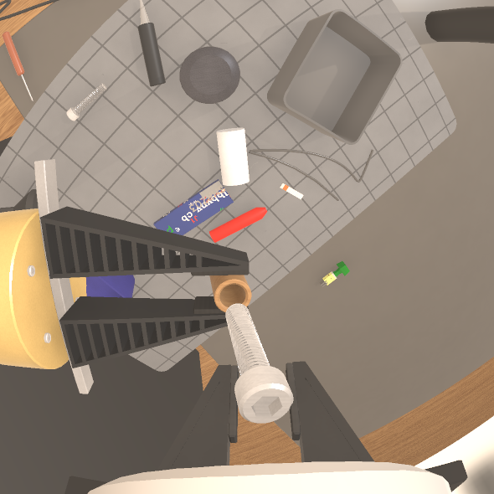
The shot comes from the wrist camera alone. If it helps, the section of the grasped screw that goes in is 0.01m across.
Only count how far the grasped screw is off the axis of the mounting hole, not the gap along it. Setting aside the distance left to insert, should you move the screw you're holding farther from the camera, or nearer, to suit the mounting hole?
Nearer

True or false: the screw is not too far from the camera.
False
